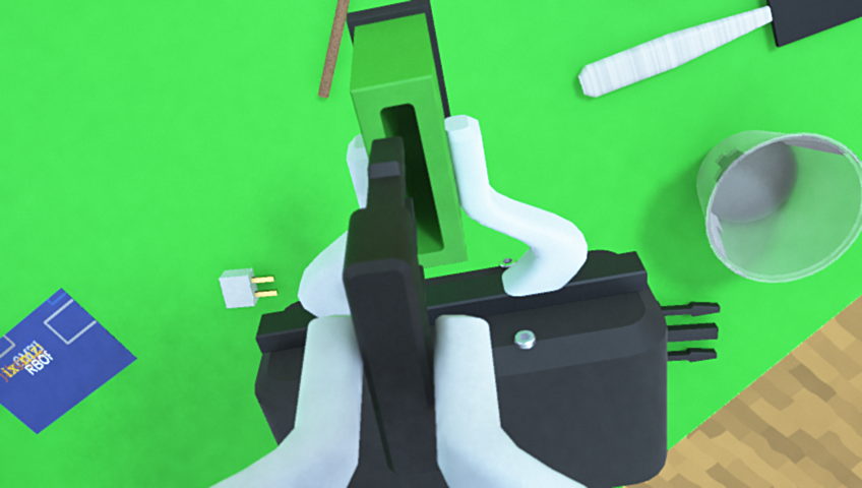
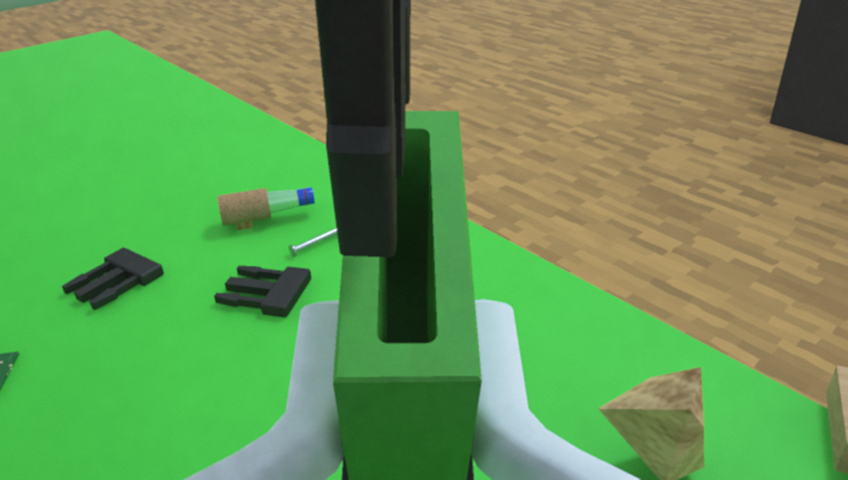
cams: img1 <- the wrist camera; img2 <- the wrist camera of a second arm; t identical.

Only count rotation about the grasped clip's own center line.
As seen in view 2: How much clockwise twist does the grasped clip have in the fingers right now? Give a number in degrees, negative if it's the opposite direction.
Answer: -9.0
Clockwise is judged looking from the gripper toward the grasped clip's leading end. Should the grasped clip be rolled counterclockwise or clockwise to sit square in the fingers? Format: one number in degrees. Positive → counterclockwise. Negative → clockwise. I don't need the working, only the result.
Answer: -9.0
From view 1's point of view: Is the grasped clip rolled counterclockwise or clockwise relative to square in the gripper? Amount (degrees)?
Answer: counterclockwise, 9.0°
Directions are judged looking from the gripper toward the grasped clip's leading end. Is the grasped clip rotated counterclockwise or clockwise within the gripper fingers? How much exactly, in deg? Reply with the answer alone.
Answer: counterclockwise, 9.0°
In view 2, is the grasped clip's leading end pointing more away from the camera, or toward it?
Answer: away
